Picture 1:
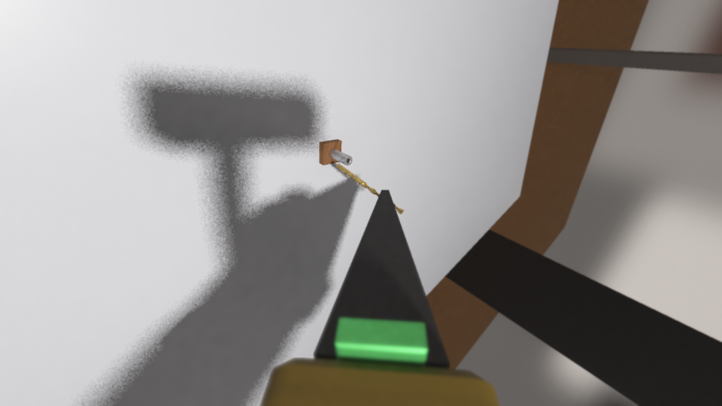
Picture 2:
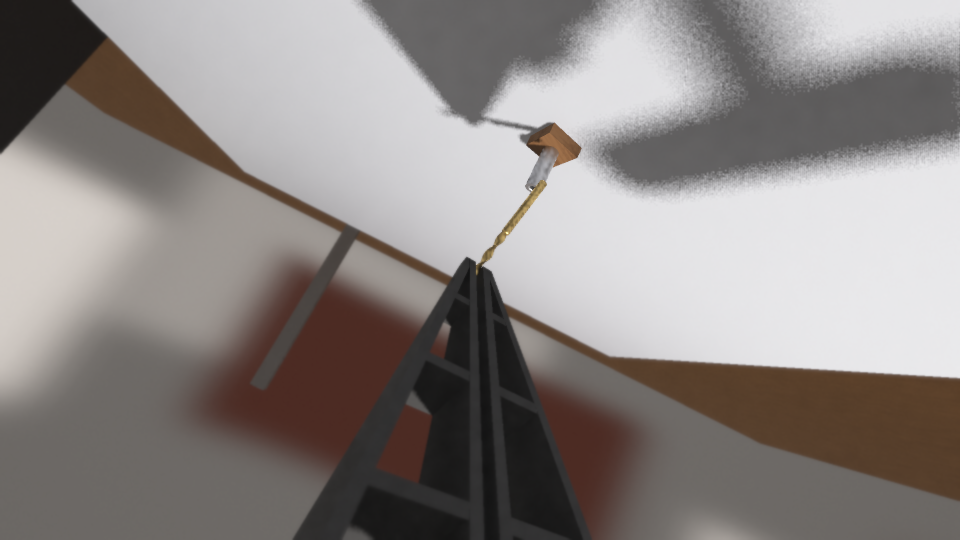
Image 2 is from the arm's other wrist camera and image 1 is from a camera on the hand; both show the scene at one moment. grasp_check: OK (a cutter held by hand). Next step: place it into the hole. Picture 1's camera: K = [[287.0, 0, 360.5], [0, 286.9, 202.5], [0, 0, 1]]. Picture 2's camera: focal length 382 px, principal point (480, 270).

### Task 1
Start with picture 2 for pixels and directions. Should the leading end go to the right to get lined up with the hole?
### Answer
no
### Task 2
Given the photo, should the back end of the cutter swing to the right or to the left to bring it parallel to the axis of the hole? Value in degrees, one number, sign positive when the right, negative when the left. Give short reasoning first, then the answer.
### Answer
Leading end at (543, 182)
30 mm back along its center line: (500, 239)
If it were straight, that would be at (513, 247)
The difference has a component of 15.0 px to the left
At about 2.65 px/mm, that's 15.0 / 2.65 = 5.7 mm
Its back end leans asin(5.7 / 30) = 11° that way, so its leading end points to the right
Answer: 11
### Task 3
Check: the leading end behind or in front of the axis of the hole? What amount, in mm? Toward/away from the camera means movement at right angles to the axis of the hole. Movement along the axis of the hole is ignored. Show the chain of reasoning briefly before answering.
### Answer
Picture 2: leading end at (543, 182), hole at (532, 188)
Picture 1: leading end at (338, 165), hole at (348, 160)
Let g be the gap along the axis, d the offset away from picture 2's camera, and s the offset to the right in picture 2
s ≈ 2.9 mm
In picture 2 it looks -4.0 mm out along the axis: 0.88 g + 0.47 d = -4.0
In picture 1 it looks 6.1 mm across the axis (down is positive): -0.83 d - 0.55 s = 6.1
Solving: g = 0.4 mm, d = -9.3 mm
Answer: in front, 9.3 mm
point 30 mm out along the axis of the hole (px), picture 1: (377, 174)
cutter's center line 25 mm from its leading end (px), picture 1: (362, 183)
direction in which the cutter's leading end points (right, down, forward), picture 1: [-0.67, -0.53, 0.52]
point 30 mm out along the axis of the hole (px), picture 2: (503, 250)
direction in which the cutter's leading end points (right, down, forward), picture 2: [0.59, -0.77, 0.25]
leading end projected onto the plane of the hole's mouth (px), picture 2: (544, 181)
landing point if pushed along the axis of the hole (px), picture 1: (337, 165)
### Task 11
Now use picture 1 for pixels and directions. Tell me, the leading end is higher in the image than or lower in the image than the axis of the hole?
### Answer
lower
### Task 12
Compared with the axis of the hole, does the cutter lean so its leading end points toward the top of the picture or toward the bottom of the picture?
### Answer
up
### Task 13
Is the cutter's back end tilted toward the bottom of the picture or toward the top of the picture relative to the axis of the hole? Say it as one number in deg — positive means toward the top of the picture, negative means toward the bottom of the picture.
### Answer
-7
